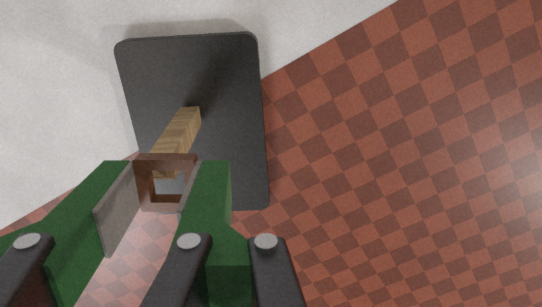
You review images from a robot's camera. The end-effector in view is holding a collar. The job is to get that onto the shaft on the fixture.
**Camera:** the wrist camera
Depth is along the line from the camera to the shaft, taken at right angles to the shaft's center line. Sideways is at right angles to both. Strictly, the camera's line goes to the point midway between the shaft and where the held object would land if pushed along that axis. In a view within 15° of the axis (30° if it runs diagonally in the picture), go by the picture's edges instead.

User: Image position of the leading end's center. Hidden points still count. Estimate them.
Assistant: (171, 178)
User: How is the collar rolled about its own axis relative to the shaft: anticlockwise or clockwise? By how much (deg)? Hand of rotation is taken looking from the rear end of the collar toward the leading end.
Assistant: 3° clockwise
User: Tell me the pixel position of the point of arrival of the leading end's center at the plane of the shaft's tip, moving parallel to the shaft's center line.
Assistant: (172, 175)
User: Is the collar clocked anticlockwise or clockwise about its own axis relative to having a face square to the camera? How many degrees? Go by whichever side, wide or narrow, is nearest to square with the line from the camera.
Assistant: 32° anticlockwise
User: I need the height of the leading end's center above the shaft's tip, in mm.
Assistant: 1.8
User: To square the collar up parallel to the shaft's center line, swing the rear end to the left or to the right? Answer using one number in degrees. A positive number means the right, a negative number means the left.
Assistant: 2
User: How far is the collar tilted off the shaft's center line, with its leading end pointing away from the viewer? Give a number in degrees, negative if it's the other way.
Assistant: 1
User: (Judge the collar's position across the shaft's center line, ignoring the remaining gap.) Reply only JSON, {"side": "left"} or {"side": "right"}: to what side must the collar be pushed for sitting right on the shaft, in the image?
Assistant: {"side": "left"}
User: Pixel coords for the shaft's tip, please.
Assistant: (158, 171)
